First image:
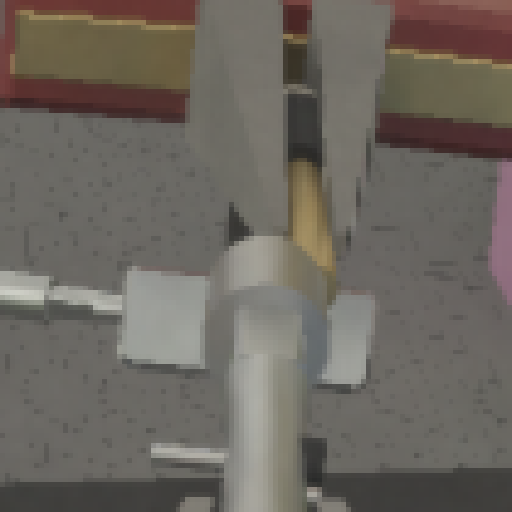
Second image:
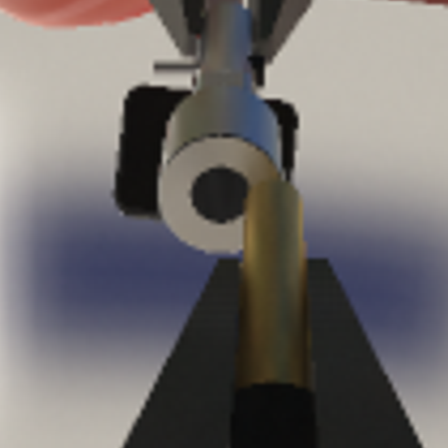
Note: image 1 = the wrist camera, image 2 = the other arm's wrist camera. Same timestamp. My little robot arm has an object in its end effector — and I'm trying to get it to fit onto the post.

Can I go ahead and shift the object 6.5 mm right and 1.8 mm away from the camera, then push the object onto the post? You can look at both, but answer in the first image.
Not yet. Swing the object's back end 2° away from the camera, pivoting on its leading end. Then make that move, and guide it straight on.
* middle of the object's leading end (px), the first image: (266, 291)
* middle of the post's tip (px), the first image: (313, 289)
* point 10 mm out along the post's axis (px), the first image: (316, 315)
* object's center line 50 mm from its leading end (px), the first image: (265, 438)
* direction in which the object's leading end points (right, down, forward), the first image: [0.00, -0.43, 0.90]
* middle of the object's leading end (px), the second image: (220, 195)
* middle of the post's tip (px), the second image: (273, 205)
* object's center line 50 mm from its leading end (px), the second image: (225, 81)
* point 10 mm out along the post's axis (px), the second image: (273, 174)
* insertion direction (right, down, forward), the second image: [0.01, 0.44, -0.90]
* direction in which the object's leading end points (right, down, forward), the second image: [0.03, 0.41, -0.91]
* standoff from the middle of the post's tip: 4.3 mm
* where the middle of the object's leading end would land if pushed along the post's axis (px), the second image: (219, 208)
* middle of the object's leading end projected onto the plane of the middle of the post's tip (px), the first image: (265, 280)
